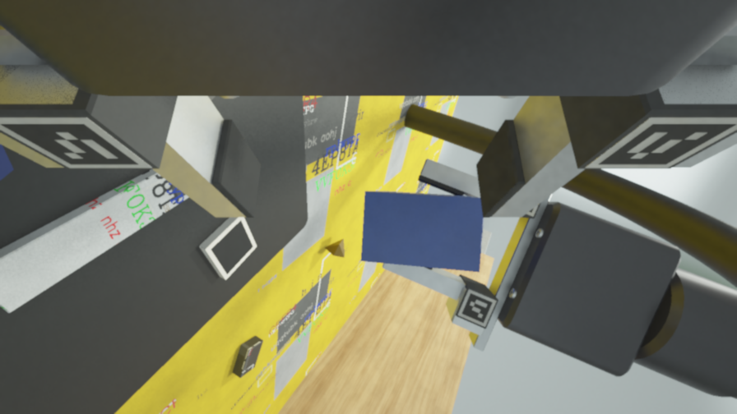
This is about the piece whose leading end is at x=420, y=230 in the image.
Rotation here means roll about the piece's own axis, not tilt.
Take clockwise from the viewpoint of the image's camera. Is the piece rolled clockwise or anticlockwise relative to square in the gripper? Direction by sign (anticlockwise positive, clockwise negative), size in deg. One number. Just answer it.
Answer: 18
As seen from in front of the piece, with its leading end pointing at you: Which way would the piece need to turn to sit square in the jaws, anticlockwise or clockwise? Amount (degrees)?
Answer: clockwise, 18°
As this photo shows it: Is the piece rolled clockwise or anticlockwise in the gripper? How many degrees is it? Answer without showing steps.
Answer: anticlockwise, 18°
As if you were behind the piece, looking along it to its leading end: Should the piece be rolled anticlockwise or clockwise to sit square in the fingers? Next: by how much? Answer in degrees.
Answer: anticlockwise, 18°
